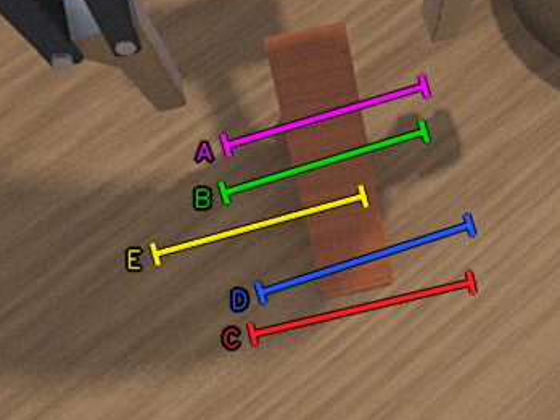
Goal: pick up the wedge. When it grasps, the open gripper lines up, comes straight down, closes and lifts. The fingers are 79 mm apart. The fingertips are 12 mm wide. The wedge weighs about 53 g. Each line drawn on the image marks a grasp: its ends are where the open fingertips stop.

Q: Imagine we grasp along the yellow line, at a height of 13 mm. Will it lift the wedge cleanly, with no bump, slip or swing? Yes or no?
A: No
